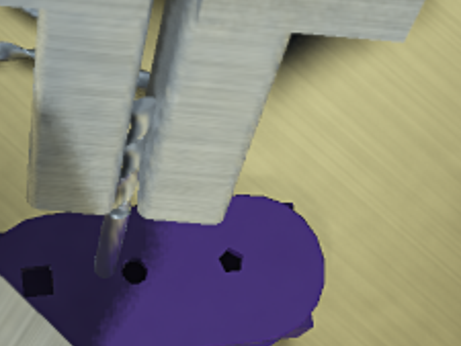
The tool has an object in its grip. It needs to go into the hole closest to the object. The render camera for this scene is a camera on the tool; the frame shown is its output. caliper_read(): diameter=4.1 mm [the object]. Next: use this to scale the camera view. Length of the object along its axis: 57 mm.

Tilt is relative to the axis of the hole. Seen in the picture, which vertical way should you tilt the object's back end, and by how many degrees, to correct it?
Down, 9.8°
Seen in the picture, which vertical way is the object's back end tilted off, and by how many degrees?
Up, 9.8°
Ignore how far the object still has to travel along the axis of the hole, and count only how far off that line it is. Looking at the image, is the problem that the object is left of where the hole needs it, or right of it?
It's left of it.
